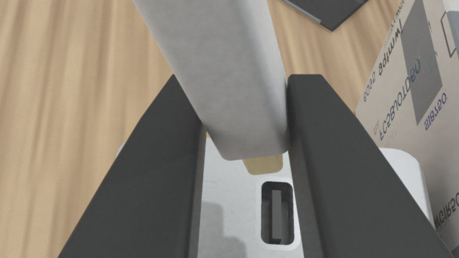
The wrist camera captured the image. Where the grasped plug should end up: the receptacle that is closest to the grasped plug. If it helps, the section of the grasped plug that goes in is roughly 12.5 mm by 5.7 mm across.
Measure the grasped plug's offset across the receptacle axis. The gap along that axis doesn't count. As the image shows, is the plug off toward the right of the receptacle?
No
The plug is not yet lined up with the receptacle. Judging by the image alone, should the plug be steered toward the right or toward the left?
Toward the right
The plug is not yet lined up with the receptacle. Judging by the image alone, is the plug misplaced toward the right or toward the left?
Toward the left
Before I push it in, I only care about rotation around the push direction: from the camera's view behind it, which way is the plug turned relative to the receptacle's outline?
Counterclockwise
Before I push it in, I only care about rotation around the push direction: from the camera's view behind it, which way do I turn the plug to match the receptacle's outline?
Clockwise
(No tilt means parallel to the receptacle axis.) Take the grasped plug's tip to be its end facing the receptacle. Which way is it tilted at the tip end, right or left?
right
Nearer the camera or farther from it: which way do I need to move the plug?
Nearer the camera.
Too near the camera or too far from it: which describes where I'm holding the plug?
Too far from it.
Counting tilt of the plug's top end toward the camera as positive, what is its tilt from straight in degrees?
6°
